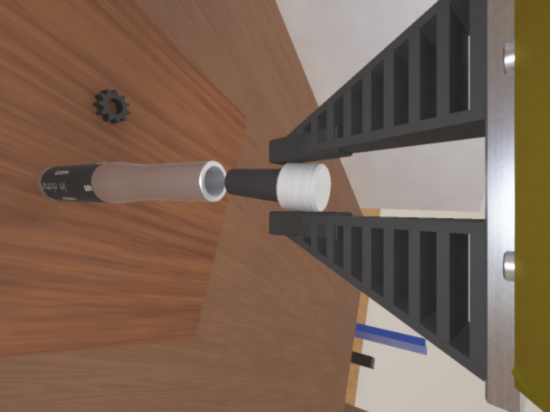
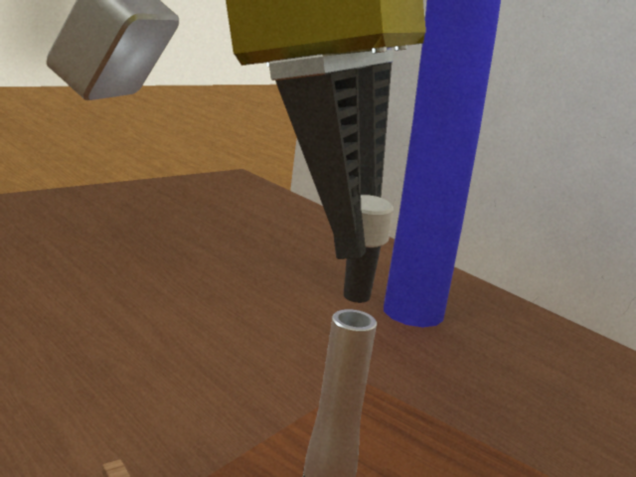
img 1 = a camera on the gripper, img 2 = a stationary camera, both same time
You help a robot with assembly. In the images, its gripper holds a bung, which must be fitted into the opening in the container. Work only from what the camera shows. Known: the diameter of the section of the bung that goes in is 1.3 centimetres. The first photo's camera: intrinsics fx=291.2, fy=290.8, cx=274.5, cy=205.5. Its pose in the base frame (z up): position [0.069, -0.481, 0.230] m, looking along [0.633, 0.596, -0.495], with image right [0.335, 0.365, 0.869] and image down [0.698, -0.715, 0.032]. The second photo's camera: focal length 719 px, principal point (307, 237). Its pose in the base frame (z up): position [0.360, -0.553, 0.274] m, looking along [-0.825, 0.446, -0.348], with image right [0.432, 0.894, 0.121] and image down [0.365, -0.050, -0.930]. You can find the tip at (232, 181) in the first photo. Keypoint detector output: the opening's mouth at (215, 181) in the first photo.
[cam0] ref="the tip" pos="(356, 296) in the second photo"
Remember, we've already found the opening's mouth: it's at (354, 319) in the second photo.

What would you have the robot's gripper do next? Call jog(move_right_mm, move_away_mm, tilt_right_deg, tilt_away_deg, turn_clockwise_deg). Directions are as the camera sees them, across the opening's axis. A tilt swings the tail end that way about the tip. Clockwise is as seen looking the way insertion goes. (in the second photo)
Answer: jog(0.7, 0.1, 1, 4, 0)
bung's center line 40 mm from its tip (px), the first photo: (320, 188)
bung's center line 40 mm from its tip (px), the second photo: (370, 205)
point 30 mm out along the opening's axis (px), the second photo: (365, 252)
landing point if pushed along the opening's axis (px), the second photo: (352, 319)
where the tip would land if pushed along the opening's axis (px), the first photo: (214, 181)
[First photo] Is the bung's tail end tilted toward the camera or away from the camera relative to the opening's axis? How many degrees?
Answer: 0°
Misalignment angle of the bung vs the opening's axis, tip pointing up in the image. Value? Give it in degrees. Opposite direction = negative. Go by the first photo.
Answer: 4
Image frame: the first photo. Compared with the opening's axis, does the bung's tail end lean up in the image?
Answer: no
